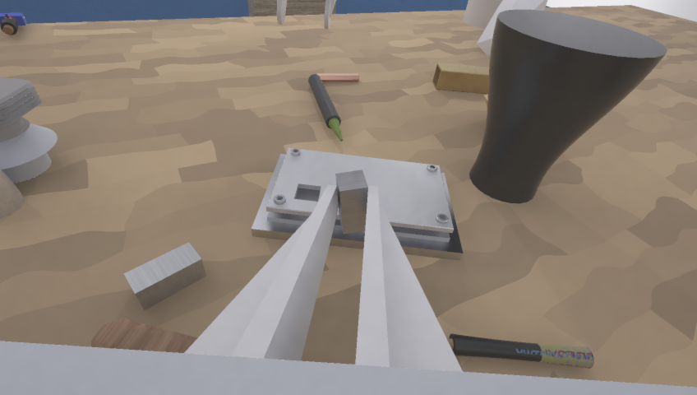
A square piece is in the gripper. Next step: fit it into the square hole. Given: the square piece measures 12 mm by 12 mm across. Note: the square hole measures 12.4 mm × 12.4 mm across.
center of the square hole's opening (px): (307, 192)
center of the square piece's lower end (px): (353, 222)
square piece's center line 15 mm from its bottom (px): (352, 199)
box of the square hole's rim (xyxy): [293, 183, 321, 201]
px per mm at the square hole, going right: 1.9
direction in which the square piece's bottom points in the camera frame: [0.05, 0.74, 0.67]

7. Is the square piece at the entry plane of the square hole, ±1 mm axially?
yes
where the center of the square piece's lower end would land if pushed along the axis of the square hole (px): (353, 224)

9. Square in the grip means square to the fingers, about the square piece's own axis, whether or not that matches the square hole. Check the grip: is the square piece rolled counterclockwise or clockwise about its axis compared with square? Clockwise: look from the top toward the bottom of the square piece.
counterclockwise

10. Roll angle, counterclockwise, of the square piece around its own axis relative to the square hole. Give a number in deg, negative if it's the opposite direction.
14

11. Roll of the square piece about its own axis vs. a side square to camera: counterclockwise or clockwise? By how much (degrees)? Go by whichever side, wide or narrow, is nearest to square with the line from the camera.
9° counterclockwise

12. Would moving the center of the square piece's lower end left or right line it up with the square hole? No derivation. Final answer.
left

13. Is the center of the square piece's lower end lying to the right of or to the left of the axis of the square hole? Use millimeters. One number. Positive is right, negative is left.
24

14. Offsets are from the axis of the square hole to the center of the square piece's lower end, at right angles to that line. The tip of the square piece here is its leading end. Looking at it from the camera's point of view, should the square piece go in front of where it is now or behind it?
behind

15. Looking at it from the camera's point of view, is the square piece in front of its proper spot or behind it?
front
